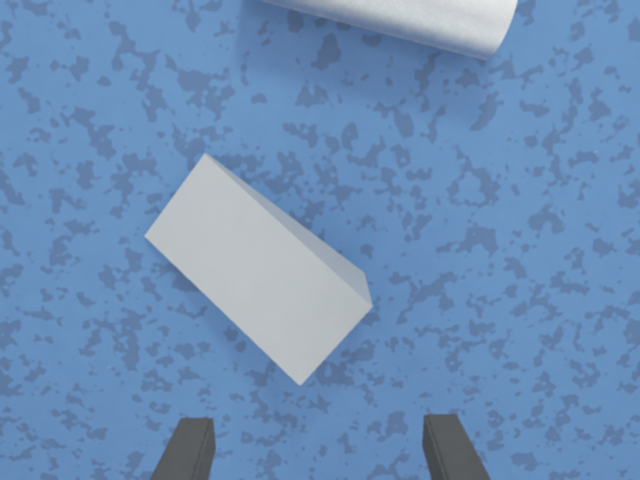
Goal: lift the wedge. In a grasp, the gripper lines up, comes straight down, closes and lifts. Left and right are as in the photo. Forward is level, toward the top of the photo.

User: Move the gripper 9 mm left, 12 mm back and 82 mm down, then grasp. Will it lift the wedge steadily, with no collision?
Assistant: No.

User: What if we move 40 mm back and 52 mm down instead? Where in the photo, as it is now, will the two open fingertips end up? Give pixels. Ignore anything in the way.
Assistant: (245, 427) and (390, 425)

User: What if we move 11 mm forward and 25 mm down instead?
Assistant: (227, 349) and (409, 346)

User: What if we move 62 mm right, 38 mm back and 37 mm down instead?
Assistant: (409, 449) and (564, 447)

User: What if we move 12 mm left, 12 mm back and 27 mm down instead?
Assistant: (196, 407) and (368, 404)

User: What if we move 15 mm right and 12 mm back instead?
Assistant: (271, 469) and (473, 466)

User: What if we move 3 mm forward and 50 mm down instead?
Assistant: (239, 334) and (395, 332)
